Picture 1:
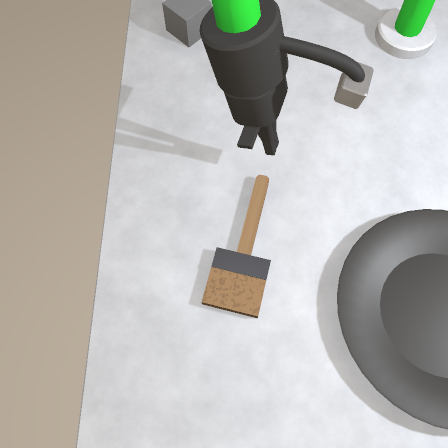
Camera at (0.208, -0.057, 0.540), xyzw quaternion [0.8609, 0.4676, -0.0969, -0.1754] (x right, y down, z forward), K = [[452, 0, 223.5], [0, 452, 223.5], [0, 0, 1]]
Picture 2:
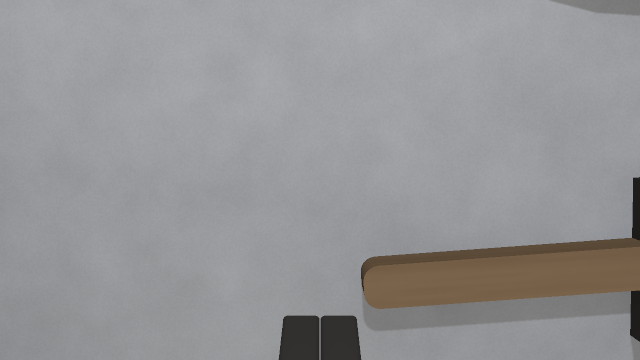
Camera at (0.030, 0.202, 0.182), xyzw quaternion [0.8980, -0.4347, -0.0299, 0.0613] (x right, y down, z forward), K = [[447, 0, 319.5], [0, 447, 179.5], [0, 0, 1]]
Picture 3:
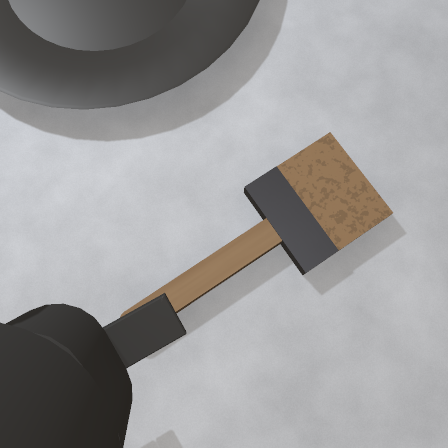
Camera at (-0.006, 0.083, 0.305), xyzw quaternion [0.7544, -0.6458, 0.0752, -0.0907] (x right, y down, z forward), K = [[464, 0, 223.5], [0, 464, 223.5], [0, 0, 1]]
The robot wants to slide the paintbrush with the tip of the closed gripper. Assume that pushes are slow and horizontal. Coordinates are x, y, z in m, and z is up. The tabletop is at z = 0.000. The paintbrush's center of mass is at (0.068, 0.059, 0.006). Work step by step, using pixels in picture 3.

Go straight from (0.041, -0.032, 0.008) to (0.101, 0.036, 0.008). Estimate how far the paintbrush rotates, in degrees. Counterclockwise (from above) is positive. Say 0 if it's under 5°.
Center of mass: (278, 227)
Path: (416, 290) to (319, 185)
Looking along the push, its line passes 0.040 m right of the center of mass.
Pushing on the right turns it counterclockwise.
Answer: 22
